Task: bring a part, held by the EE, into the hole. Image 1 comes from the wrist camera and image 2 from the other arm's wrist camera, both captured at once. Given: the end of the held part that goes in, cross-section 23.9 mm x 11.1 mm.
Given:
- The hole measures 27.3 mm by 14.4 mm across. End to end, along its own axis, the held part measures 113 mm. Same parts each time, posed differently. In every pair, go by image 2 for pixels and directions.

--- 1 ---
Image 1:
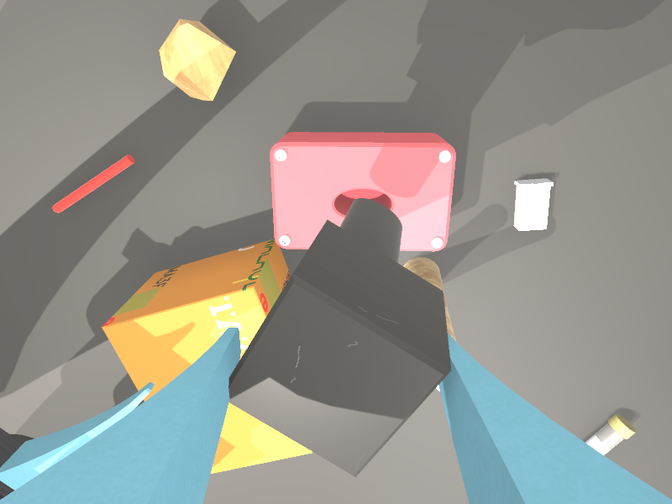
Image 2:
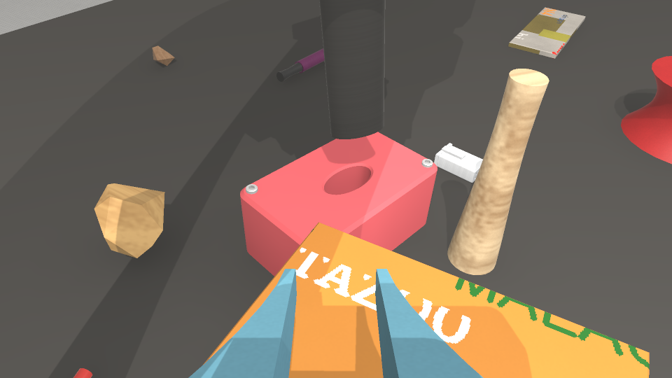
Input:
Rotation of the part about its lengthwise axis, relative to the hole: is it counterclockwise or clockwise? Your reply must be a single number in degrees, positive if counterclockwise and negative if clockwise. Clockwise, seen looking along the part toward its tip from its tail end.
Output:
-30
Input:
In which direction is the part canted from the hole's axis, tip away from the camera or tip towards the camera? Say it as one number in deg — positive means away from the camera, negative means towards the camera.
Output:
5
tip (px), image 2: [357, 130]

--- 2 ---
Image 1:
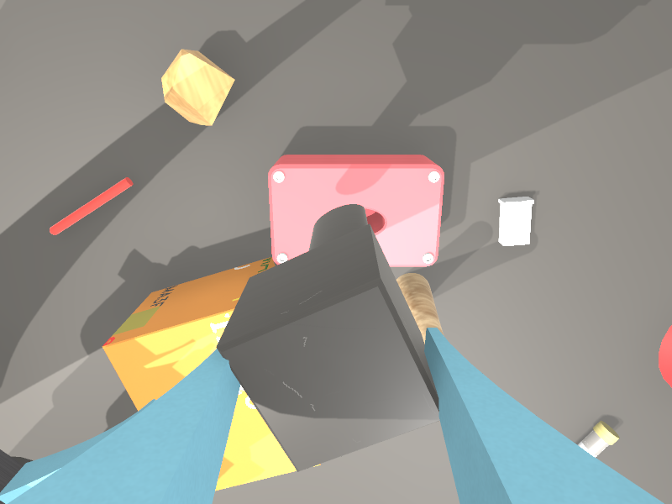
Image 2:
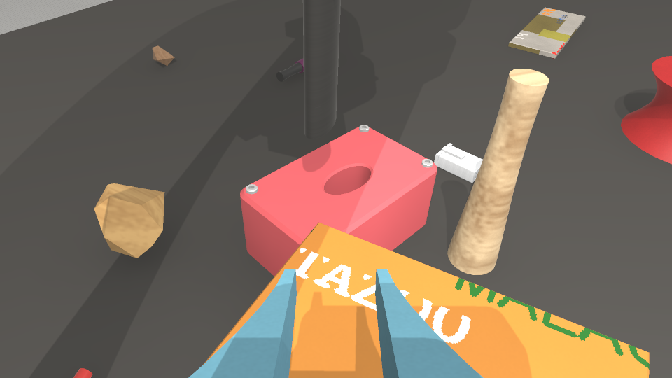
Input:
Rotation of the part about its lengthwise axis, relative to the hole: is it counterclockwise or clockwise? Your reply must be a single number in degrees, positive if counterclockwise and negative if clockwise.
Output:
26
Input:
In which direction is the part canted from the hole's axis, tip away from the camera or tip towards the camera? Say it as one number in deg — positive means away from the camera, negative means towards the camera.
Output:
1
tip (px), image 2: [320, 123]

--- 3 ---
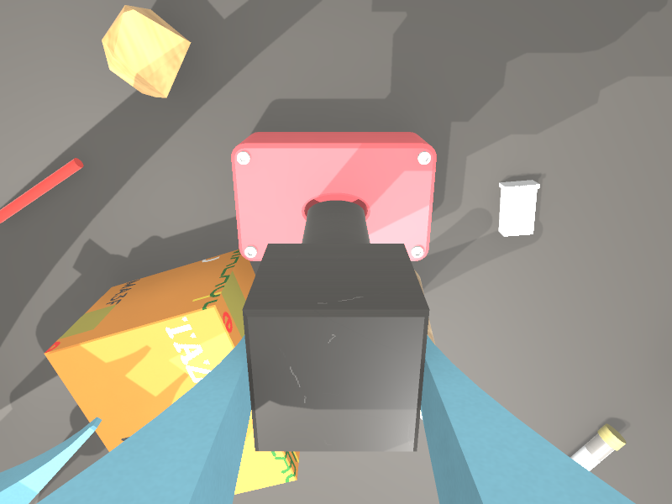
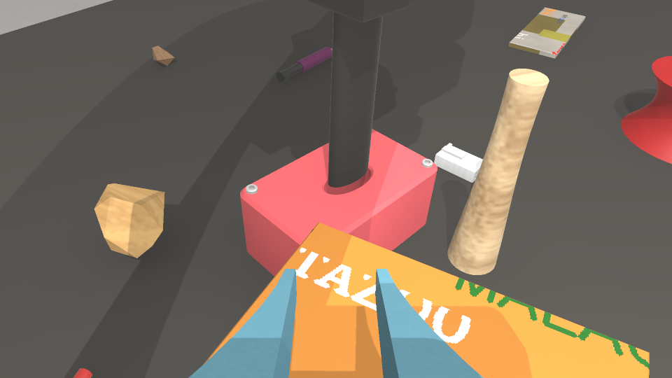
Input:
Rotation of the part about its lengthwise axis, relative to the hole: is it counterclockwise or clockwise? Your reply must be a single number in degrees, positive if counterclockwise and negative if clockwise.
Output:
0
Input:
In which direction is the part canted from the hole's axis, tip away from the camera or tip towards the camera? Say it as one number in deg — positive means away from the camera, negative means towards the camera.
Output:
0
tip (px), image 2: [348, 174]

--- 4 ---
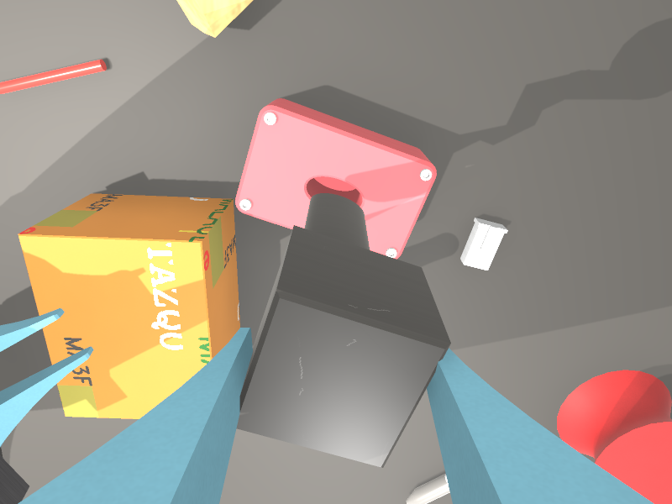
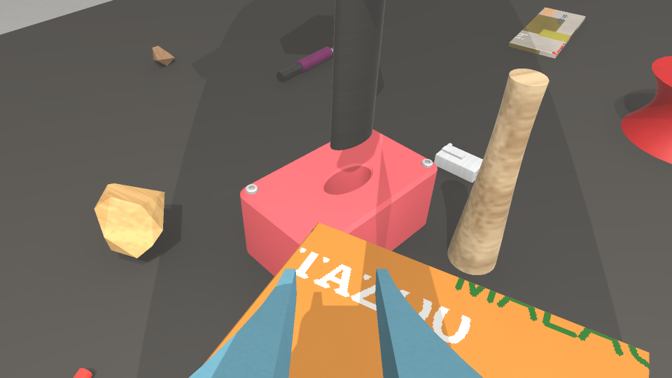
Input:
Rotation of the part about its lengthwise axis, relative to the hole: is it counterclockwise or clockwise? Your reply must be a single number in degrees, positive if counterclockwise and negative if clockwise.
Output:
0
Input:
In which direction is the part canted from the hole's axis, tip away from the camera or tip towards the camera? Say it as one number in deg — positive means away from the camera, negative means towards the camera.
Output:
0
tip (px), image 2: [351, 138]
